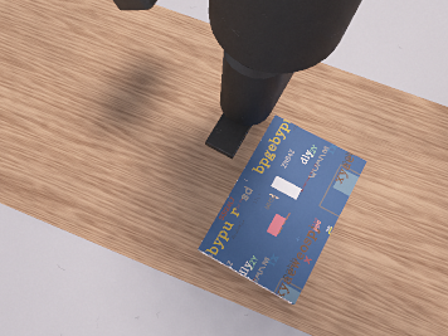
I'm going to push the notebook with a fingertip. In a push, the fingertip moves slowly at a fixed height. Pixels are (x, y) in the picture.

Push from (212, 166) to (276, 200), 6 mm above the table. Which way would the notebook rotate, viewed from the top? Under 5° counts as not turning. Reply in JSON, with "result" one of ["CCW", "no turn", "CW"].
{"result": "no turn"}
